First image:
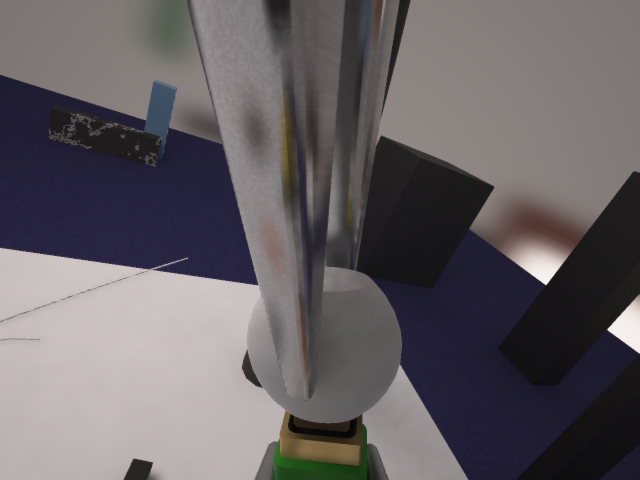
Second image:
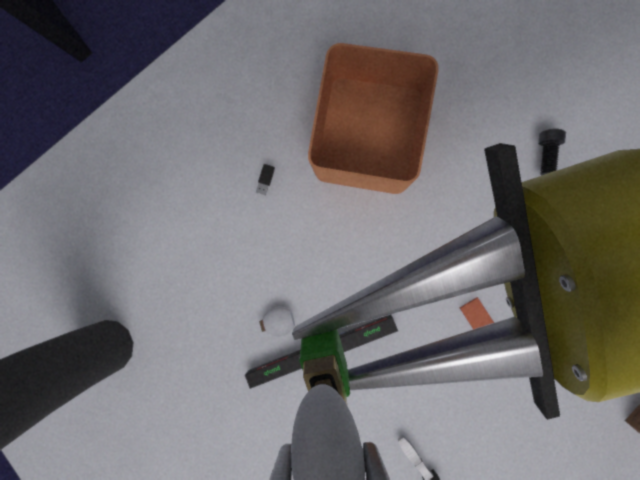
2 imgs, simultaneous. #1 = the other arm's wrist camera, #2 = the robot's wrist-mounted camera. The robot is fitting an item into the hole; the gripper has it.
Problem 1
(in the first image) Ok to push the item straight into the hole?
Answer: Yes. It's lined up and straight, so slide it straight in.
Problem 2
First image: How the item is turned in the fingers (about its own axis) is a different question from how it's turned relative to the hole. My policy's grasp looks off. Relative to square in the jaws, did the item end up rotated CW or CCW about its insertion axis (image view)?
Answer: CCW
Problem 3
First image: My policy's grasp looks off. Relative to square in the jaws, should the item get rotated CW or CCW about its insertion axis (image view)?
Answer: CW
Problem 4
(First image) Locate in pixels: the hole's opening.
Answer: (322, 420)
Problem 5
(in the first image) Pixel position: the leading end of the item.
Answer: (322, 420)
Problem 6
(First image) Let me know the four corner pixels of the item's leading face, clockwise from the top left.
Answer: (298, 409), (348, 414), (348, 432), (295, 426)
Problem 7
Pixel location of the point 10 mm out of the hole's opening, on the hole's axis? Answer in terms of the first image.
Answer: (323, 388)
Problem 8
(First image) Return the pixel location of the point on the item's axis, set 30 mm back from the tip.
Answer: (323, 313)
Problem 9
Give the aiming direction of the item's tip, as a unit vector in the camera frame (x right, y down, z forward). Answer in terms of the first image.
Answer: [-0.01, 0.94, 0.34]
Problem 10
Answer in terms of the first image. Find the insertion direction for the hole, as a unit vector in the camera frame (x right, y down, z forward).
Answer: [-0.01, 0.94, 0.35]
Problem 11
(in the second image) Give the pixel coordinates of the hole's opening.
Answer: (325, 393)
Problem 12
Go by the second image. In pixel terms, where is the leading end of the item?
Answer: (327, 394)
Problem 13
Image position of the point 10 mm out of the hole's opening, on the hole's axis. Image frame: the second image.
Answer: (326, 418)
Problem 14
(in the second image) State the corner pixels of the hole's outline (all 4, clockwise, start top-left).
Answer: (310, 378), (330, 374), (341, 408), (321, 412)
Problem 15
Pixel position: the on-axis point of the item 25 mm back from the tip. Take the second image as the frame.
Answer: (328, 467)
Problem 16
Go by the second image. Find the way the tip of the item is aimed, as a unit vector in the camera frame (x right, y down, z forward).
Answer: [-0.01, -0.33, 0.94]
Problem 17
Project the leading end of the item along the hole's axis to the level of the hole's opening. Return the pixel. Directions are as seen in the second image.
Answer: (327, 393)
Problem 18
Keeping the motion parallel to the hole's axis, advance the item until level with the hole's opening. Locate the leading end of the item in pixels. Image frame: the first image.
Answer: (322, 421)
